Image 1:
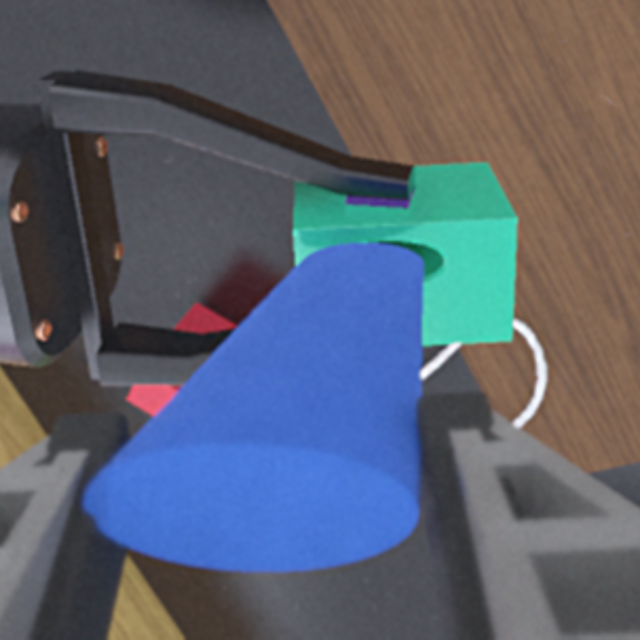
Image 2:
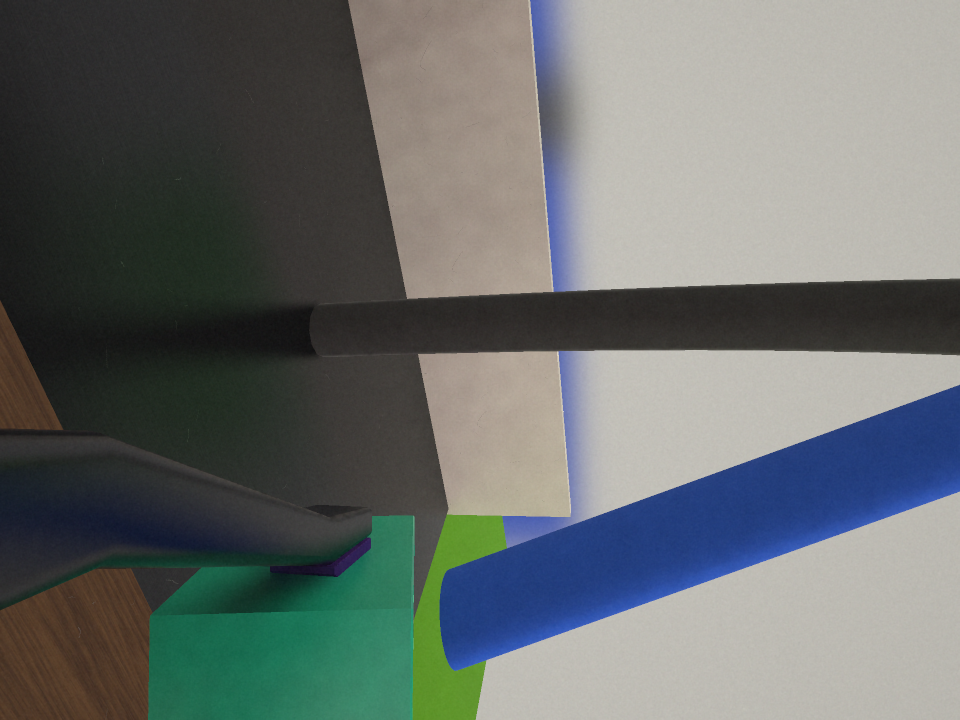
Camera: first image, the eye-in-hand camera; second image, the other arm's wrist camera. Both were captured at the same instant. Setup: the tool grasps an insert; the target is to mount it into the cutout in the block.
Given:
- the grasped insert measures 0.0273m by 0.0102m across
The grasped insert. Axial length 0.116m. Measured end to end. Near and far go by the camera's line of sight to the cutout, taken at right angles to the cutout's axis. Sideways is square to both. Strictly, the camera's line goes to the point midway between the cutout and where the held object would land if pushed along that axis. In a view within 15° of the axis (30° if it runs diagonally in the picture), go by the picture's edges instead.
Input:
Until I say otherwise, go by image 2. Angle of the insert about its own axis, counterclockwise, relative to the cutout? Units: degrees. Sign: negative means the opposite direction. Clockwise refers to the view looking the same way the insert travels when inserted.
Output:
1
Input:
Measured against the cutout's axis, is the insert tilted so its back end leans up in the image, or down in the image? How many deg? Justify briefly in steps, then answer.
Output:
Tip at (453, 614)
50 mm back along its center line: (770, 500)
If it were straight, that would be at (769, 604)
The difference has a component of 98.3 px up in the image
At about 6.94 px/mm, that's 98.3 / 6.94 = 14.2 mm
Its back end leans asin(14.2 / 50) = 16° that way, so its tip points down in the image
Answer: 16° up
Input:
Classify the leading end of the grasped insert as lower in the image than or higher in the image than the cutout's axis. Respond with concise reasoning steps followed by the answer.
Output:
Tip at (453, 614), cutout at (413, 626)
Gap along the axis ≈ 6.0 mm
Pushed straight in, it lands at (413, 615)
Its miss has a component of 10.9 px up in the image
Scale that way ≈ 7.06 px/mm
Offset = 10.9 / 7.06 = 1.5 mm
Answer: Higher
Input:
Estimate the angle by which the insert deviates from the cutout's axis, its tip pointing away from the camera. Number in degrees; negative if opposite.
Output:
15
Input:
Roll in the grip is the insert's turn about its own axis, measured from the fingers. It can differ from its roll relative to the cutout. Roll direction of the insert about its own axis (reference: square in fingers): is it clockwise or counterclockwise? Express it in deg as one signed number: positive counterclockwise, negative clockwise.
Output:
-1
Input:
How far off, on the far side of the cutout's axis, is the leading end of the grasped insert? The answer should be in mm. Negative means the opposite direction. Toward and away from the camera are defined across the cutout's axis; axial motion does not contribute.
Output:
-5.9
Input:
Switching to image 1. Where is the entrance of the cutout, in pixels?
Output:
(381, 265)
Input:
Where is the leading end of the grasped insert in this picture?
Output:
(361, 265)
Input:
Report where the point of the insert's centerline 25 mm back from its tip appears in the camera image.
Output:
(350, 287)
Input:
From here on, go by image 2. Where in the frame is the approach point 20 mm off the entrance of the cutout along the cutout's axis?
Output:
(538, 622)
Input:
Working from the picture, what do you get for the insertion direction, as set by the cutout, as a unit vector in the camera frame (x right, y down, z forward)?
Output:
[-0.99, -0.01, -0.10]
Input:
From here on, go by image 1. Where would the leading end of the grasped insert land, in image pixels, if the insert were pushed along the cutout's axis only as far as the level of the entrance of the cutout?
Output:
(359, 252)
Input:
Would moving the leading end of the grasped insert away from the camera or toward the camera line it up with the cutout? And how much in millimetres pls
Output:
4.1 mm away
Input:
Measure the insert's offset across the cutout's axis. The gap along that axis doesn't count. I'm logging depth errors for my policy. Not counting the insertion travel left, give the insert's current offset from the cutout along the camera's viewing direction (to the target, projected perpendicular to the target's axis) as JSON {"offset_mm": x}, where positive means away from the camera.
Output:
{"offset_mm": -4.1}
